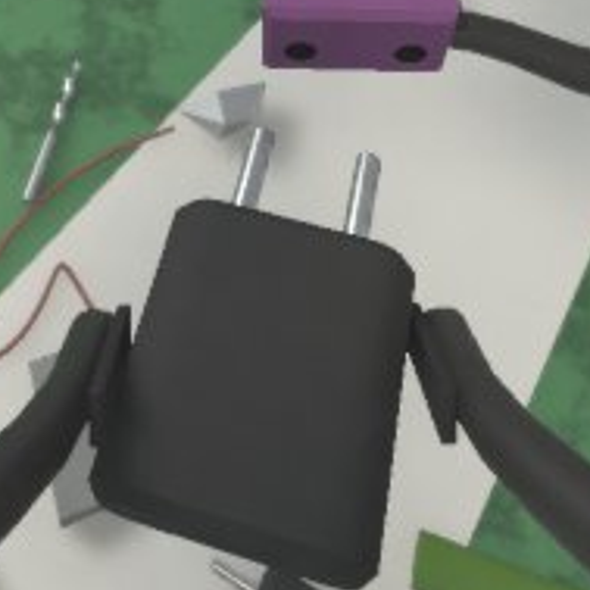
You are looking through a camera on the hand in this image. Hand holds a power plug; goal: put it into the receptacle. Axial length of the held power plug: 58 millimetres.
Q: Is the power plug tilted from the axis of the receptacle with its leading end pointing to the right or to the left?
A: Right
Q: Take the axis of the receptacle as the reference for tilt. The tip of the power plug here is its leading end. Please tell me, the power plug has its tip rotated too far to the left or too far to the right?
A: Too far to the right.
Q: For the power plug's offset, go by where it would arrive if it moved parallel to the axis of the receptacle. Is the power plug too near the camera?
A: No
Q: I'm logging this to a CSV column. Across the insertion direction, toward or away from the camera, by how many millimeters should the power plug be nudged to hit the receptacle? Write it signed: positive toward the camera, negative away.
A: 13
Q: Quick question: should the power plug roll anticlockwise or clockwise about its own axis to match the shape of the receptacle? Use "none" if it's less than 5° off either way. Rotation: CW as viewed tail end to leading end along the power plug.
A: none
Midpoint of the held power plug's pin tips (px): (316,143)
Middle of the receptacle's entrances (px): (355,52)
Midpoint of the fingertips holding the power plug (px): (268,326)
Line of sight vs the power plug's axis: 64°
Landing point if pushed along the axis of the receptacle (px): (315,92)
